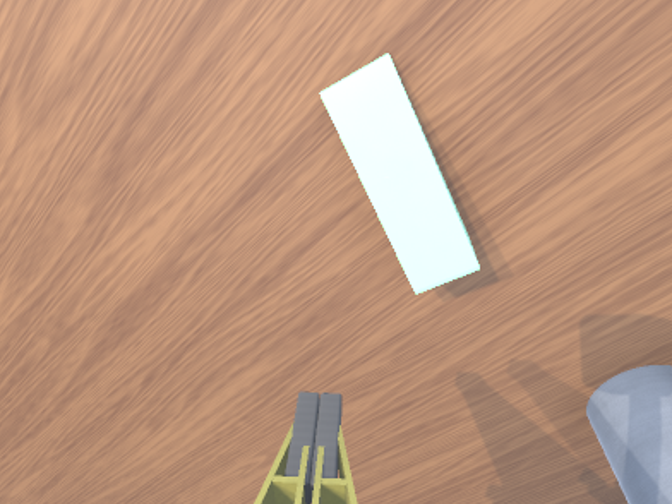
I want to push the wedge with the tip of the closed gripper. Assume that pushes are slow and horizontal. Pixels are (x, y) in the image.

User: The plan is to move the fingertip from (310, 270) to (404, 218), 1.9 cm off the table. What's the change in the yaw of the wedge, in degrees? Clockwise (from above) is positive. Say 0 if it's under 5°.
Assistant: 0
